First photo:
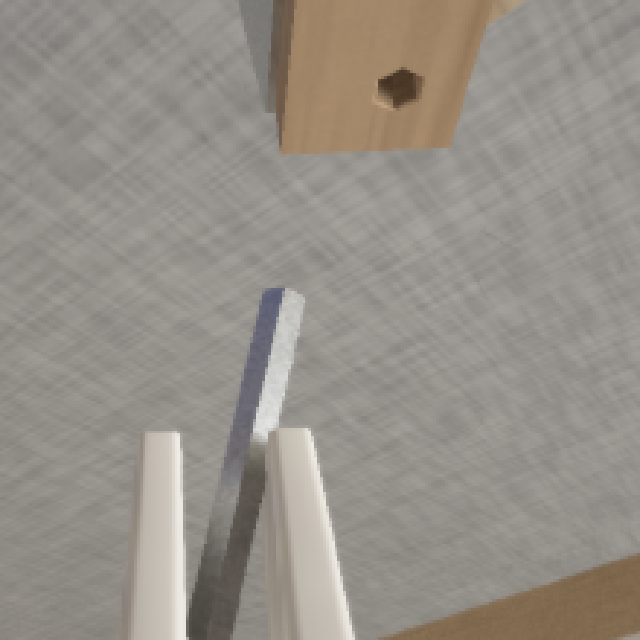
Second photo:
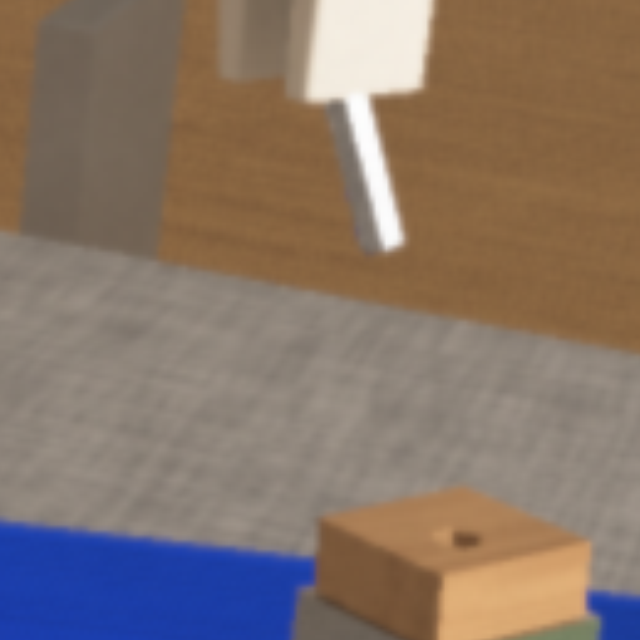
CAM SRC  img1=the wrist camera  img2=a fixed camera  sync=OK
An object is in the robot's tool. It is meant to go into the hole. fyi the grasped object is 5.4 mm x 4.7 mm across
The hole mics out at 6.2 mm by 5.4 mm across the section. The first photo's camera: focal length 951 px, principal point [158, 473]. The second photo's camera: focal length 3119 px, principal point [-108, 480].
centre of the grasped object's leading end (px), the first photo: [284, 296]
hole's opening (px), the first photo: [398, 90]
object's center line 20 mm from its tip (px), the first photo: [247, 461]
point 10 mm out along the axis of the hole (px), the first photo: [409, 146]
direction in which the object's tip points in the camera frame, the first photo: [0.23, -0.93, 0.29]
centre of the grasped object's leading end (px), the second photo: [382, 248]
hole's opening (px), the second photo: [458, 538]
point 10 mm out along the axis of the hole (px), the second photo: [464, 460]
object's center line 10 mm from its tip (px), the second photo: [362, 169]
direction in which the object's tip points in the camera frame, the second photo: [0.27, 0.94, 0.20]
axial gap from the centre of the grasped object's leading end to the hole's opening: 32 mm
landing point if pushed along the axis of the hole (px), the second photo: [365, 497]
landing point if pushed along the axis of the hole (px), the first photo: [264, 97]
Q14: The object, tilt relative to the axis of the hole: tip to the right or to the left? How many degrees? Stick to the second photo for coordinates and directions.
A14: 17.6° right
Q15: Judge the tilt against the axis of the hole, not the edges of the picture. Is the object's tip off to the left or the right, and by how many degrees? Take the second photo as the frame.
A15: The right, 17.6°
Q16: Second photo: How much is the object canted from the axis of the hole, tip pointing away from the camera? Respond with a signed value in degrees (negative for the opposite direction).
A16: -4.4
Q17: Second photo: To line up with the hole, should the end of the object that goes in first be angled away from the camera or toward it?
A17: away
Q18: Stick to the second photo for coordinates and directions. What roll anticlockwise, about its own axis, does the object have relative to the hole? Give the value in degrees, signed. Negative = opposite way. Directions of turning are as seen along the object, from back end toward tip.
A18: 0.0
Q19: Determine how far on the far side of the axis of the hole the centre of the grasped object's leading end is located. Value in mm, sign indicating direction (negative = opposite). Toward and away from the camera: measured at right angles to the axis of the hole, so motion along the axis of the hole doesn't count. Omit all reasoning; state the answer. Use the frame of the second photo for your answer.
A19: 13
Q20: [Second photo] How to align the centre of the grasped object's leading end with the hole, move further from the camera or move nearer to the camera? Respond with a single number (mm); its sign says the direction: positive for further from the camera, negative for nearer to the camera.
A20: -13
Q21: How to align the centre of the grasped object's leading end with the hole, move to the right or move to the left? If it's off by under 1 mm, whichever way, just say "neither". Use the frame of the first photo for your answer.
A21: right
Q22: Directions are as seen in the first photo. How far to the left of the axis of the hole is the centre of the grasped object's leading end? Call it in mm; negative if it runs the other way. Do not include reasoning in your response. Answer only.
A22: 17
